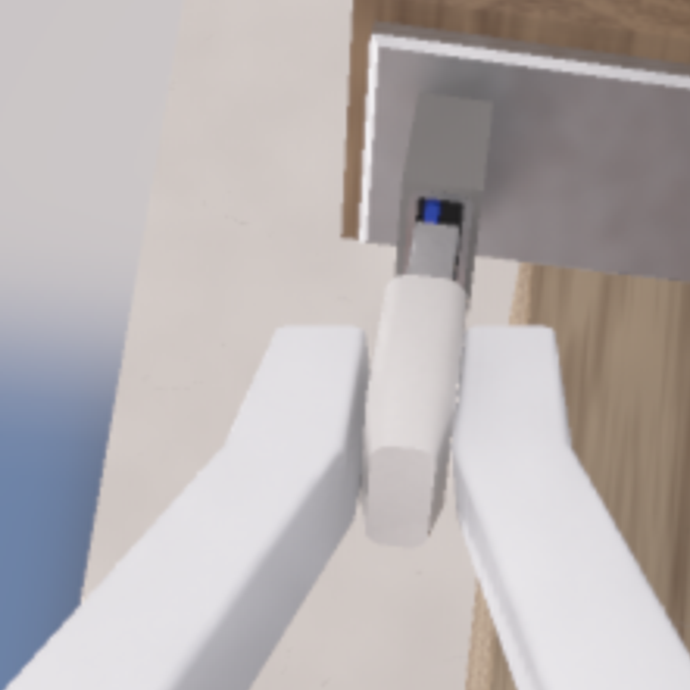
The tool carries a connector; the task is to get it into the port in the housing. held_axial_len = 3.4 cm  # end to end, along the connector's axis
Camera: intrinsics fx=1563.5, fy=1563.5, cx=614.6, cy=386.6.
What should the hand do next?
It's lined up and straight, so slide it straight in.
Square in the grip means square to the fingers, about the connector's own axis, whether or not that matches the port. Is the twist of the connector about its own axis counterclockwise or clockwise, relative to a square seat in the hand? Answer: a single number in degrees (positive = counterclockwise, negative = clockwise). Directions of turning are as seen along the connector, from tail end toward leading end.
-9
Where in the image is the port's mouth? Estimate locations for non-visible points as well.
[436, 247]
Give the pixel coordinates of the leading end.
[433, 270]
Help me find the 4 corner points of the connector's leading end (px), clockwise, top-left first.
[415, 220], [459, 225], [450, 317], [407, 312]
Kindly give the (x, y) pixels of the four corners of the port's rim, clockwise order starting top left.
[417, 196], [465, 202], [454, 296], [409, 290]
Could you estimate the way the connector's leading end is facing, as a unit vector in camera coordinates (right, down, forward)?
[0.00, -0.65, 0.76]
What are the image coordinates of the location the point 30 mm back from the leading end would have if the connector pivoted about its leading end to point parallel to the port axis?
[404, 468]
